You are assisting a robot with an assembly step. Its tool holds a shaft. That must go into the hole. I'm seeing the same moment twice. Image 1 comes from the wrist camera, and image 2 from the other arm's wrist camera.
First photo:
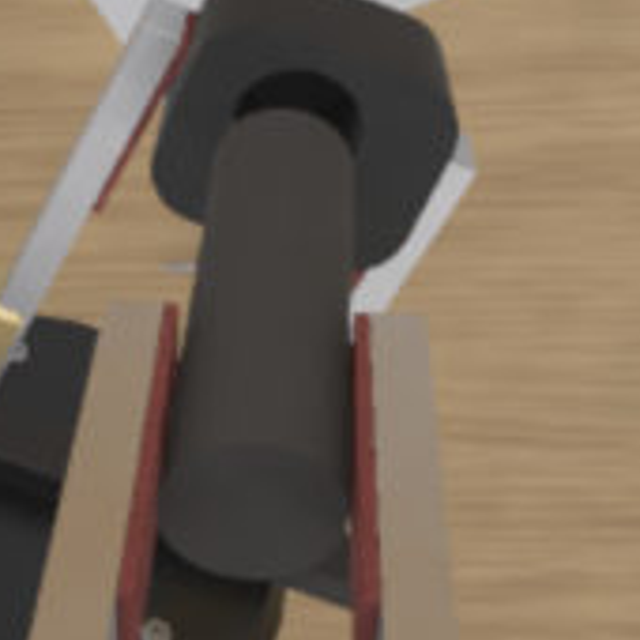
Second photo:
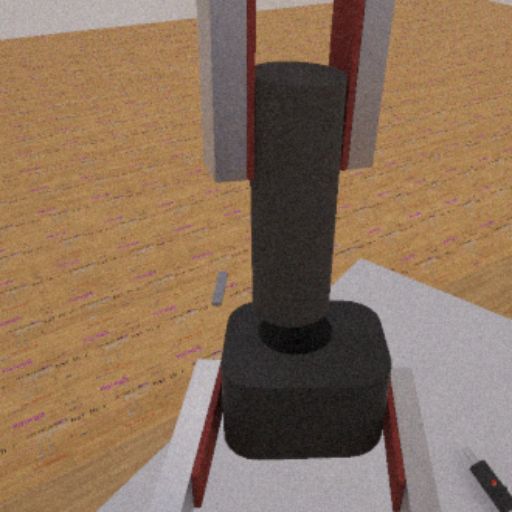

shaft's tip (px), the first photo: [283, 166]
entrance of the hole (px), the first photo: [296, 128]
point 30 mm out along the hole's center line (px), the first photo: [294, 269]
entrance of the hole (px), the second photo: [295, 330]
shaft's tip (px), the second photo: [291, 301]
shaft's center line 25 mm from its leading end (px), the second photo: [294, 202]
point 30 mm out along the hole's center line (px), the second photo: [300, 212]
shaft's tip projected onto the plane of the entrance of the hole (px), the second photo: [290, 332]
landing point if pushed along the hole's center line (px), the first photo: [284, 131]

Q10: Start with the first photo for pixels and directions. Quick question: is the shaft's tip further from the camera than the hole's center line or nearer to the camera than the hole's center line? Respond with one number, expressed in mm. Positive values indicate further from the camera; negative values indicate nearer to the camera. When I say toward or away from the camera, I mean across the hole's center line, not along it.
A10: 0.4

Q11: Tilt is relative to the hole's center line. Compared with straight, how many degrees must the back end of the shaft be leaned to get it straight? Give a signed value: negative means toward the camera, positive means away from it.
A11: -4.4°

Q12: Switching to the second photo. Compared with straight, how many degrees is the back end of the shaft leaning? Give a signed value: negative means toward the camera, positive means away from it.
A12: -4.8°

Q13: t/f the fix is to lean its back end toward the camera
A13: false
